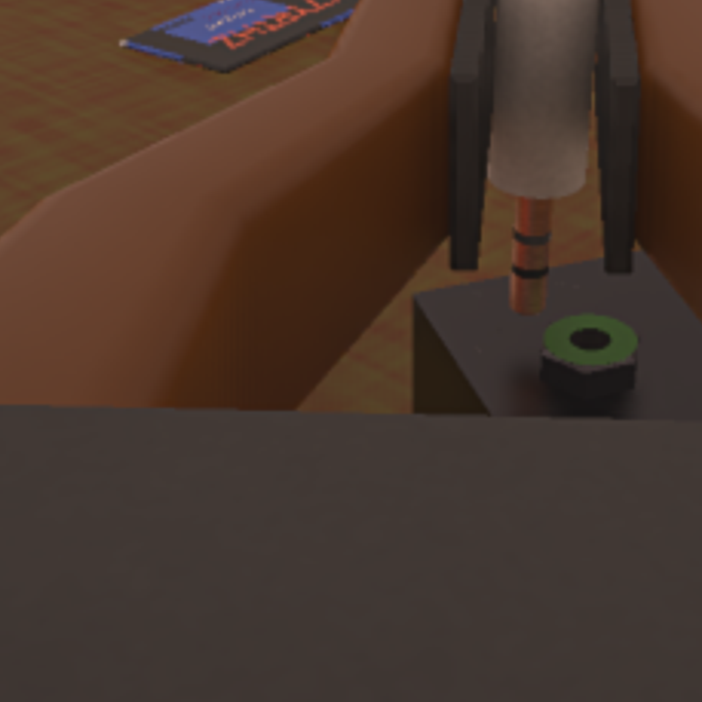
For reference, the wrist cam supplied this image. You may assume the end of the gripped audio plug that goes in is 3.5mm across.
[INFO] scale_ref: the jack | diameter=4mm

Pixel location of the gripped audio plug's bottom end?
(527, 309)
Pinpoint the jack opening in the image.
(590, 339)
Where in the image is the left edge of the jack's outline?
(568, 338)
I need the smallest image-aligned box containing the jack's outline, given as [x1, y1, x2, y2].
[568, 328, 611, 351]
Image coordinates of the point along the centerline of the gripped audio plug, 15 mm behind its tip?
(536, 166)
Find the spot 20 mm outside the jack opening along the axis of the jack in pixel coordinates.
(596, 141)
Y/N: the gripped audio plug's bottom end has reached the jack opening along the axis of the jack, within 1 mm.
yes
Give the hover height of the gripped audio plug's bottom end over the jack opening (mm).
0
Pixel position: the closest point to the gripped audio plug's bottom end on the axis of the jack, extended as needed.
(590, 337)
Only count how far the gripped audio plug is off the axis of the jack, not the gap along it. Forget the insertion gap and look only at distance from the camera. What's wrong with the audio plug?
Too far from the camera.
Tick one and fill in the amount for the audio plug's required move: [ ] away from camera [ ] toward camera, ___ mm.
Toward camera, 5 mm
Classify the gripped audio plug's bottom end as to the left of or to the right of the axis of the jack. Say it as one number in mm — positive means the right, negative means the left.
-6
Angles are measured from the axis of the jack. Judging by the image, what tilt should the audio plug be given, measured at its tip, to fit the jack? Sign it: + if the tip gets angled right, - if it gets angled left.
3°
